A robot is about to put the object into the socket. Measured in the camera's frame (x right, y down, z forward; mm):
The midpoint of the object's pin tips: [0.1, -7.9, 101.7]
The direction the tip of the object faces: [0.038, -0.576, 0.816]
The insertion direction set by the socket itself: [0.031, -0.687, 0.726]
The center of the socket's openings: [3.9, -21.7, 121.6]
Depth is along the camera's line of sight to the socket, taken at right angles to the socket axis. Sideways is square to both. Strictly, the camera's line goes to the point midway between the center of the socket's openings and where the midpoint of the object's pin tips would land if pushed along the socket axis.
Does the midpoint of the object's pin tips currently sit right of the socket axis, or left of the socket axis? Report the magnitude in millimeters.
left, 3.1 mm

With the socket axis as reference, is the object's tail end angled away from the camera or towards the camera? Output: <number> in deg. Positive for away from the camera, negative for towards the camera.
-8

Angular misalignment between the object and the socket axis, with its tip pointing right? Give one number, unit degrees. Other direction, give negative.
1

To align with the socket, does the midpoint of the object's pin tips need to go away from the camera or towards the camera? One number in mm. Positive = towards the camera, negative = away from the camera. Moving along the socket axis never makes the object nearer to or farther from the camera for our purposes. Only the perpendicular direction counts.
-3.6
